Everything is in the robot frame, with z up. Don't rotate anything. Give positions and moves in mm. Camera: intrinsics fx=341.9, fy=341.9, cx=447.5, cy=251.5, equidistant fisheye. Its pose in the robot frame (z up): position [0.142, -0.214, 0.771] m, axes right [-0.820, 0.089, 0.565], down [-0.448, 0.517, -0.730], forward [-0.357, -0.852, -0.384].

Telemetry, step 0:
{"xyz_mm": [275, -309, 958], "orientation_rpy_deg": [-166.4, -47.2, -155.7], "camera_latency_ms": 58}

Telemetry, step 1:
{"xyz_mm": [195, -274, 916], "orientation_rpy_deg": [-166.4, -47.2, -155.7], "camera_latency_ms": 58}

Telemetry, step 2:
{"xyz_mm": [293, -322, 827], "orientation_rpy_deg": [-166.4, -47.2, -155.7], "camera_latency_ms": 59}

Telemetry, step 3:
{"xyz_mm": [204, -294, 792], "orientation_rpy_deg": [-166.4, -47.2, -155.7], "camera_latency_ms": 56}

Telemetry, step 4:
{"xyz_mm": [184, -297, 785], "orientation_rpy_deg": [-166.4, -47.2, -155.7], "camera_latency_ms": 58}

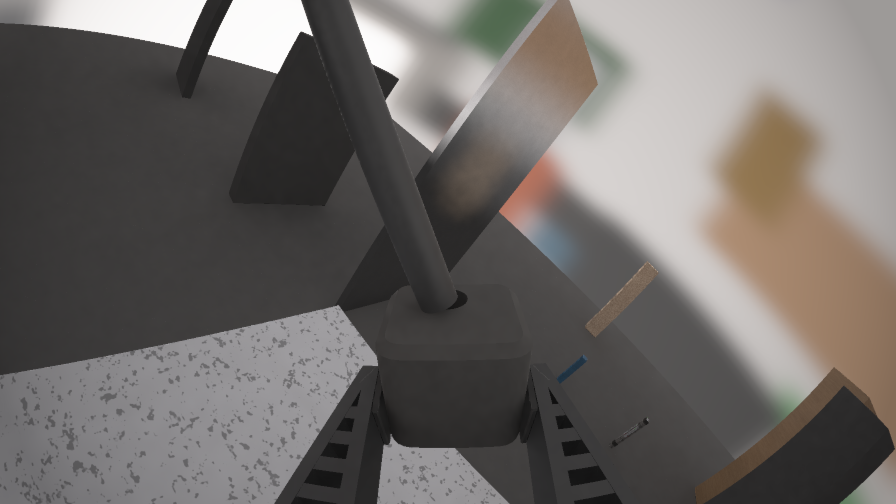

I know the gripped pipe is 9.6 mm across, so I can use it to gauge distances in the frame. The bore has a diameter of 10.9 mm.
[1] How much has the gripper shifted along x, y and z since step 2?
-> [-109, 25, -42]

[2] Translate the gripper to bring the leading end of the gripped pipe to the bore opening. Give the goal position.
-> [181, -301, 784]
